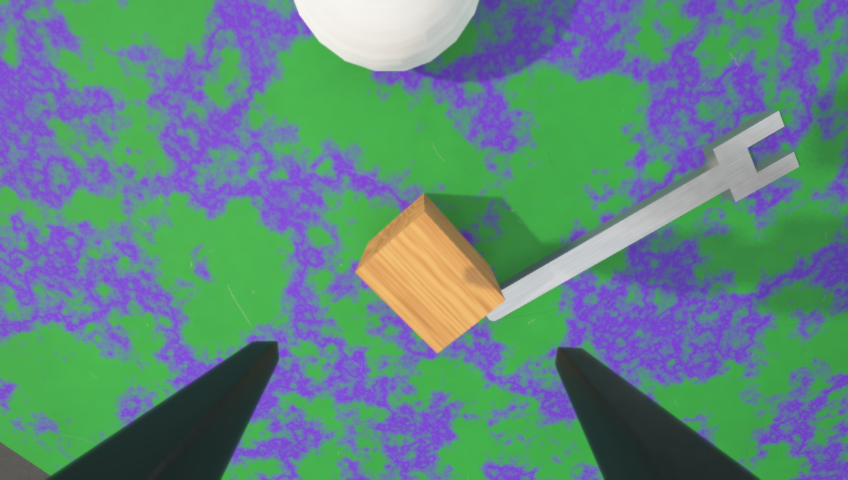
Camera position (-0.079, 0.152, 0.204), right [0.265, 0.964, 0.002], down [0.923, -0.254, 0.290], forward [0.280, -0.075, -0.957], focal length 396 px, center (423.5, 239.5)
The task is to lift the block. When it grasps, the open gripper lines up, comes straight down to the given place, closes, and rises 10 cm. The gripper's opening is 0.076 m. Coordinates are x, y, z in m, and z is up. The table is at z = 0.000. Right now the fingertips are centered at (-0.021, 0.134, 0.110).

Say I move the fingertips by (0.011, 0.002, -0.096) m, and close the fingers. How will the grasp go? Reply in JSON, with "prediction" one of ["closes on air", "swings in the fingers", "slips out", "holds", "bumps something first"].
{"prediction": "holds"}

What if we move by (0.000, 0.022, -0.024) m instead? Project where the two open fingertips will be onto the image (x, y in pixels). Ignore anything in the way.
(367, 293) and (599, 298)

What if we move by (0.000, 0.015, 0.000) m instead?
(332, 337) and (612, 342)

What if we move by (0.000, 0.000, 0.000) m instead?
(278, 351) and (556, 356)
